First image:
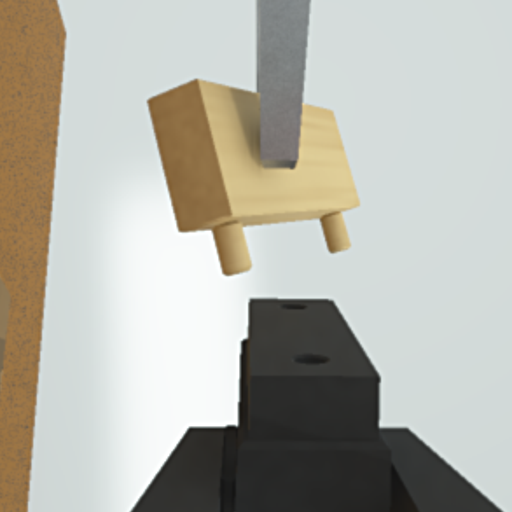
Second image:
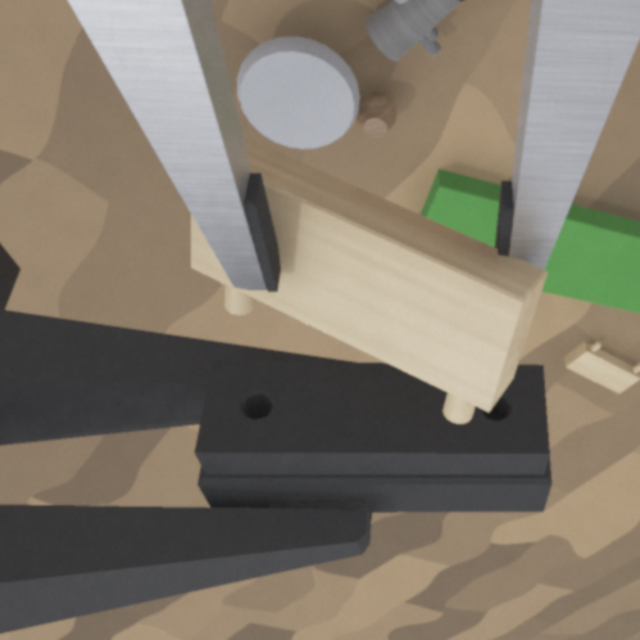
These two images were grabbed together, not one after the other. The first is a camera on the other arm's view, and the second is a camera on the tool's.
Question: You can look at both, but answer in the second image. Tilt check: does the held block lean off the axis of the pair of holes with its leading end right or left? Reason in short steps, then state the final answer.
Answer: Leading end at (345, 360)
20 mm back along its center line: (359, 262)
If it were straight, that would be at (333, 287)
The difference has a component of 29.5 px right
At about 6.77 px/mm, that's 29.5 / 6.77 = 4.4 mm
Its back end leans asin(4.4 / 20) = 13° that way, so its leading end points left
Answer: Left
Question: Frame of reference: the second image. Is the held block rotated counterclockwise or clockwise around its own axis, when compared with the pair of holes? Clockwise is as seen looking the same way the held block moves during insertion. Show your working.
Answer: Across its leading end, its midline runs from (228, 303) to (469, 421)
Matched to the pair of holes, that would run from (197, 342) to (482, 377)
So it's rolled about 28° clockwise
Answer: Clockwise
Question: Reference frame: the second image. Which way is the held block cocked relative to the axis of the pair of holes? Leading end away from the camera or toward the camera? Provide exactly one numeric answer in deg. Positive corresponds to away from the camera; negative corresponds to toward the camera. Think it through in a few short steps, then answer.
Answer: Leading end at (345, 360)
20 mm back along its center line: (359, 262)
If it were straight, that would be at (333, 287)
The difference has a component of 26.1 px away from the camera
At about 5.2 px/mm, that's 26.1 / 5.2 = 5.0 mm
Its back end leans asin(5.0 / 20) = 14° that way, so its leading end points toward the camera
Answer: -14
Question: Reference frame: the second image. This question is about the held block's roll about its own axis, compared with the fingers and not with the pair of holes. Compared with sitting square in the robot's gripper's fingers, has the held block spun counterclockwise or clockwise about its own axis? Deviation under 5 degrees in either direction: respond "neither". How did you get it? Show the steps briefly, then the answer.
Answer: Across its leading end, its midline runs from (228, 303) to (469, 421)
Square in the fingers, that would run from (198, 339) to (482, 380)
So it's rolled about 27° clockwise
Answer: Clockwise
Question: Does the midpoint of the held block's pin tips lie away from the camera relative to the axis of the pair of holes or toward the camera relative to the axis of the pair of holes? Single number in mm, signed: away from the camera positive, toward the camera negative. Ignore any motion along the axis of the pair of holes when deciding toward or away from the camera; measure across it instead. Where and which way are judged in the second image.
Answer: 2.3
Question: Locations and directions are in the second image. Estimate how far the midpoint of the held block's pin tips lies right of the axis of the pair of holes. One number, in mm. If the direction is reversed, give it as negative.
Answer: -4.6
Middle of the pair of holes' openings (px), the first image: (300, 328)
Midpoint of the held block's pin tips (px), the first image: (296, 261)
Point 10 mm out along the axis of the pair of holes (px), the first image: (302, 273)
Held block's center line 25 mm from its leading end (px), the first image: (260, 127)
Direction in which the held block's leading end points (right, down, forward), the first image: [0.27, 0.94, -0.22]
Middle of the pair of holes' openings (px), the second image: (378, 406)
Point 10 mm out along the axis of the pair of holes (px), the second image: (375, 377)
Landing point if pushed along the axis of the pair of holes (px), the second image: (351, 399)
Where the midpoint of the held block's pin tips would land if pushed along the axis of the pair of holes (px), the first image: (294, 334)
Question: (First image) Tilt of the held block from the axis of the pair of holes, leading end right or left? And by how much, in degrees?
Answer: Right, 17 degrees
